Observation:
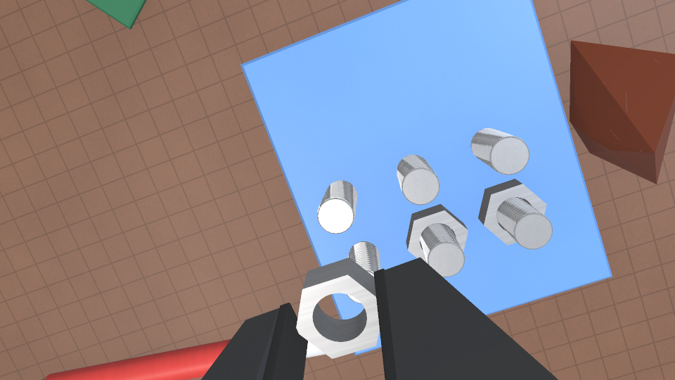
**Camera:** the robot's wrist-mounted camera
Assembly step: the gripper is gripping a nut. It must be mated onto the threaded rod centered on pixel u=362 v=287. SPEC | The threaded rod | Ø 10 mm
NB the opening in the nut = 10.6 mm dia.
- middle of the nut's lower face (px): (342,297)
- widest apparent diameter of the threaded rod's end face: 36 px
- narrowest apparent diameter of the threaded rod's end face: 34 px
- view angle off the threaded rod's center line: 22.2 deg
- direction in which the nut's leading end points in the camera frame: [0.06, -0.27, 0.96]
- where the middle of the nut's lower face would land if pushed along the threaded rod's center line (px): (348,254)
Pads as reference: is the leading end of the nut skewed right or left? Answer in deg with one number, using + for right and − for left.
1.4
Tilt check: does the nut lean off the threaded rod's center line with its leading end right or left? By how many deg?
left, 0.6 deg
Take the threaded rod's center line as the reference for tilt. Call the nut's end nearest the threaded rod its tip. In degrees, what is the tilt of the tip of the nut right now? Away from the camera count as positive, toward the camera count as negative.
-4.2°
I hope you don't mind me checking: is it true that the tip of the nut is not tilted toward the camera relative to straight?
No
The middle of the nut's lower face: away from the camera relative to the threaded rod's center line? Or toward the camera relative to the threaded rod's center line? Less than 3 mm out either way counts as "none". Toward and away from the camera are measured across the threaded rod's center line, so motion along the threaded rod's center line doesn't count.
toward
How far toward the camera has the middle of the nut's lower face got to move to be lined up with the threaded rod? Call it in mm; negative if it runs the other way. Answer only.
-8.8
